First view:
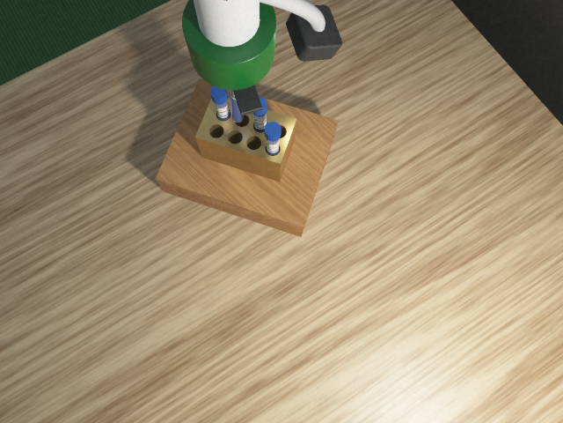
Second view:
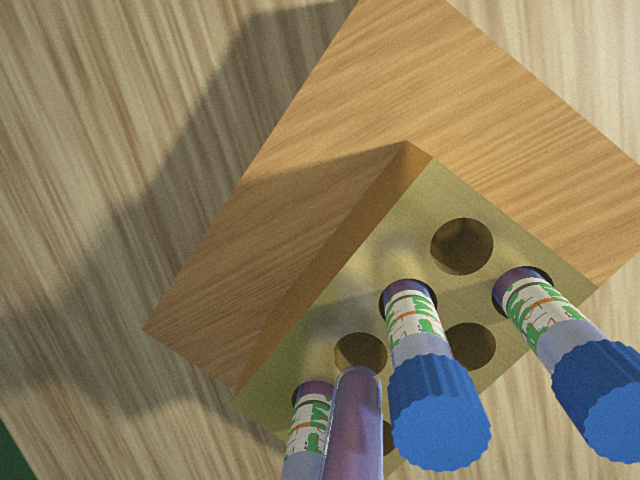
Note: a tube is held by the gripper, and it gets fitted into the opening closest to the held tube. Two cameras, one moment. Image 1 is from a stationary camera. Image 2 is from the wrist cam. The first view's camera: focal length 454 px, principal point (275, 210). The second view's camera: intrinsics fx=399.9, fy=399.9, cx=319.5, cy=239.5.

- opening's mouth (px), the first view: (241, 120)
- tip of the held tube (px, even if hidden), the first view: (237, 117)
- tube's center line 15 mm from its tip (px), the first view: (237, 110)
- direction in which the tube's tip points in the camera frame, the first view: [-0.09, 0.36, 0.93]
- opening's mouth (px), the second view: (360, 356)
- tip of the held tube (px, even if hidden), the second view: (358, 384)
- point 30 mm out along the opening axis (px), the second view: (360, 424)
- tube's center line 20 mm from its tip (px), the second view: (354, 427)
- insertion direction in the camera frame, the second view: [0.09, -0.31, 0.95]
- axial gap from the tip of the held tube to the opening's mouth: 7.8 mm
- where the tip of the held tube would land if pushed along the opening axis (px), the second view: (358, 369)
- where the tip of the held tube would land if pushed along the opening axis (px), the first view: (237, 120)
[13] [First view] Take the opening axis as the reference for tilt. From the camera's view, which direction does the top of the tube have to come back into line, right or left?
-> Left
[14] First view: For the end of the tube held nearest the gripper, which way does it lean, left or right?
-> right
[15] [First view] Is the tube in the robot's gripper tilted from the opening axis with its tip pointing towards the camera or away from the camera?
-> towards
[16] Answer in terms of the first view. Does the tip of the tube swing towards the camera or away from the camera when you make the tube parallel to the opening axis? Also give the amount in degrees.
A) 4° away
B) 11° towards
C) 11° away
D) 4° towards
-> A
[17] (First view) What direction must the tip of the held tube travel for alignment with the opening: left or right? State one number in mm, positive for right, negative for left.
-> 5.2
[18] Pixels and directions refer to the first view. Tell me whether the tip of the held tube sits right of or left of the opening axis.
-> left
